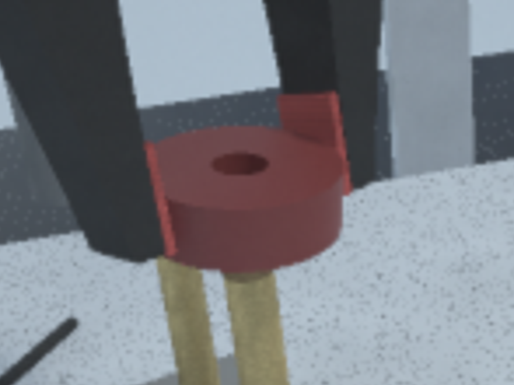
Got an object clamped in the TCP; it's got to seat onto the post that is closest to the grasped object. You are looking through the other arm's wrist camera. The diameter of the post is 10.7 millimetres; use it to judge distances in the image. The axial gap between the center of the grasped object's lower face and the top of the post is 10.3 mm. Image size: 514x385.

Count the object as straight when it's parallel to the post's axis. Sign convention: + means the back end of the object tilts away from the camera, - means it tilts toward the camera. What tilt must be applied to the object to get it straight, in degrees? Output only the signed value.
+7
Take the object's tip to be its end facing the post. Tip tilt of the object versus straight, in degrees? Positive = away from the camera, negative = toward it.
+7°
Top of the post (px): (248, 271)
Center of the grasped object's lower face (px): (241, 224)
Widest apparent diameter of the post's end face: 52 px
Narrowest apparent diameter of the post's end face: 20 px
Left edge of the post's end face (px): (222, 275)
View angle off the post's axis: 67°
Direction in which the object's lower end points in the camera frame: [-0.01, 0.85, 0.53]
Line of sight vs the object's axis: 64°
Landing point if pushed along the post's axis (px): (248, 271)
